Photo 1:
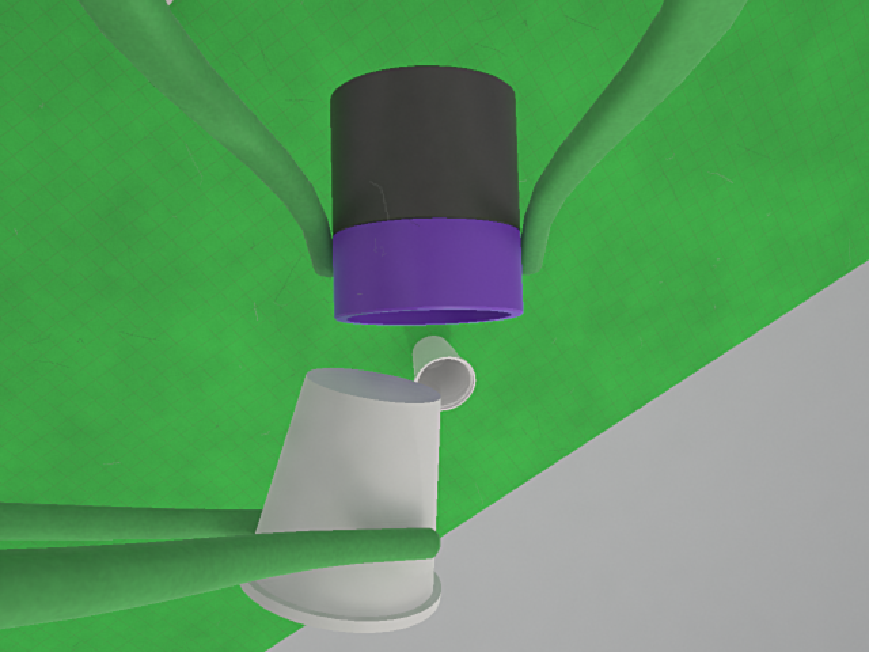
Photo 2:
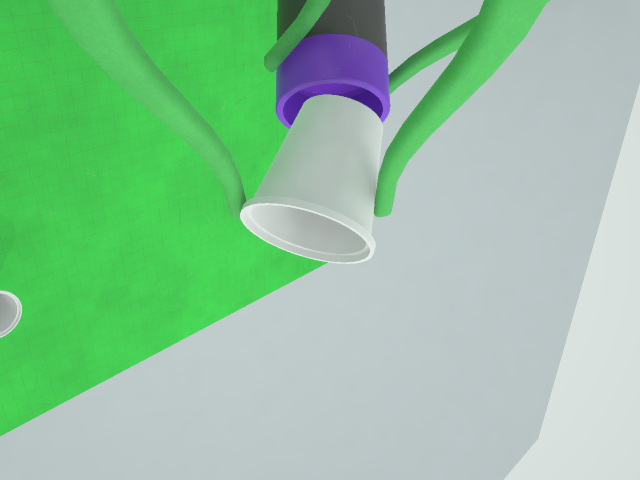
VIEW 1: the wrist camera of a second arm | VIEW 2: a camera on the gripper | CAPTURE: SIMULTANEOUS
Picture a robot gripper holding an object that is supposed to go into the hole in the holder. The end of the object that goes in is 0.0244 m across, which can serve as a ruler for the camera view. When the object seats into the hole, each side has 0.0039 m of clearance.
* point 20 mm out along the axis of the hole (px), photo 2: (334, 167)
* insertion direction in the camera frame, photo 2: [-0.01, -0.94, 0.34]
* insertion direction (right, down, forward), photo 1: [-0.03, -1.00, 0.08]
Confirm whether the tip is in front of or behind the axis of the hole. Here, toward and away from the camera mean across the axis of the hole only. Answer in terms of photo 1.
in front
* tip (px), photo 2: (342, 120)
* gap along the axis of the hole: 12.9 mm
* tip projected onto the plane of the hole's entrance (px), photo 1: (372, 313)
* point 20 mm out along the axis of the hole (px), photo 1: (431, 420)
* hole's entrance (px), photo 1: (428, 317)
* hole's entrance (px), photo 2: (332, 112)
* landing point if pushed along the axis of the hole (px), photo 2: (341, 82)
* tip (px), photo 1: (374, 384)
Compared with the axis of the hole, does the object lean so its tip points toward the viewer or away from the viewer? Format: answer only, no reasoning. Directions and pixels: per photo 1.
toward
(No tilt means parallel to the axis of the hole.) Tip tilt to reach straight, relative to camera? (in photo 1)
12° away from the camera.
